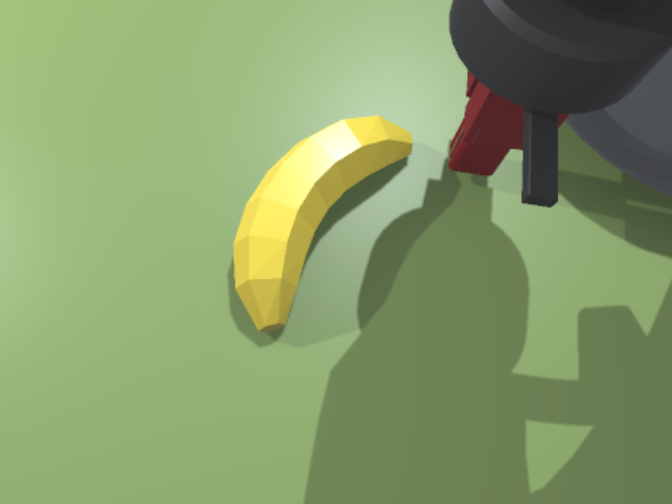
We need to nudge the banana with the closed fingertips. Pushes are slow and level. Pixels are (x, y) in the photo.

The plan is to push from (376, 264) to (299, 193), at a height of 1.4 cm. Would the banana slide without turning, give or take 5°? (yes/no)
no
